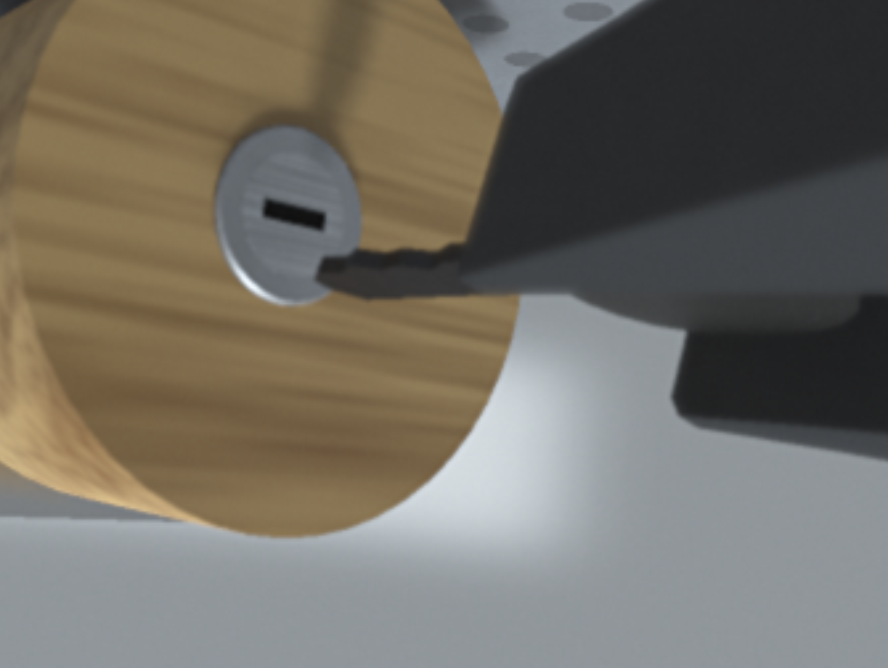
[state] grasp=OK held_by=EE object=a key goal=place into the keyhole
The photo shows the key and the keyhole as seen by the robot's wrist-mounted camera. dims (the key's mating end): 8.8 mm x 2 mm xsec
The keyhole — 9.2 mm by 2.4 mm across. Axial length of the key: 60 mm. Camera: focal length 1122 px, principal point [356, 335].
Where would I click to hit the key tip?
[324, 277]

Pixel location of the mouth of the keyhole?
[294, 214]

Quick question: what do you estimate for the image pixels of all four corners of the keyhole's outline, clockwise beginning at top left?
[263, 196], [326, 212], [324, 232], [261, 217]

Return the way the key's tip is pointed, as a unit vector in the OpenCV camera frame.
[-0.64, 0.00, 0.77]

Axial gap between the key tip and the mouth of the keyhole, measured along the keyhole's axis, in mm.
6.1 mm

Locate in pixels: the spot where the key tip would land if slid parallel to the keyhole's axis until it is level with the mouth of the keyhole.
[292, 279]

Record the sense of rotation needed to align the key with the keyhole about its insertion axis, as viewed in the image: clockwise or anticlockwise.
anticlockwise

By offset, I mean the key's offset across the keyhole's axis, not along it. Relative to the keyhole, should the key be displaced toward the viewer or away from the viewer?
Away from the viewer

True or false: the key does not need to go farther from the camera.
False

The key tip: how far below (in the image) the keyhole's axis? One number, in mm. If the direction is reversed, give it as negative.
7.5
